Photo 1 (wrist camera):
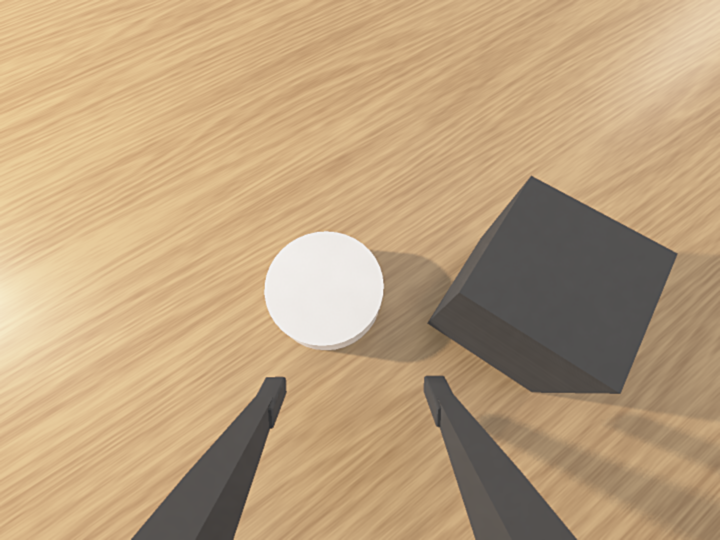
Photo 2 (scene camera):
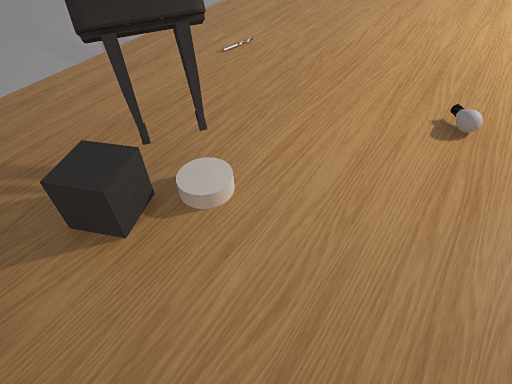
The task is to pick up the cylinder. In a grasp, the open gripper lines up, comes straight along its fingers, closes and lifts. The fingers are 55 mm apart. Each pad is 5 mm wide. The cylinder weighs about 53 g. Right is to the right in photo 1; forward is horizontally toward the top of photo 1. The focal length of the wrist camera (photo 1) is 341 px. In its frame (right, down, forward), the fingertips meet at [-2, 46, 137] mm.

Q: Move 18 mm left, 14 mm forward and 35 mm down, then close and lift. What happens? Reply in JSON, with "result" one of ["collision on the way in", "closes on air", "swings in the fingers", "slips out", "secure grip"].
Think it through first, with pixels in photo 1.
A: Open fingertips: [266, 357] and [373, 357]
Their height above the table: 8 mm
Way in: clear.
Between the pads: nothing. They close 3 mm to the side of it.
Answer: {"result": "closes on air"}

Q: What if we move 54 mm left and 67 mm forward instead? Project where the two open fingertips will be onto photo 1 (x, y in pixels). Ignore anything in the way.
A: [180, 233] and [298, 233]

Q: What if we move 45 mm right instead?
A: [397, 385] and [533, 384]

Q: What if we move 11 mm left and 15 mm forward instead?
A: [263, 347] and [395, 346]
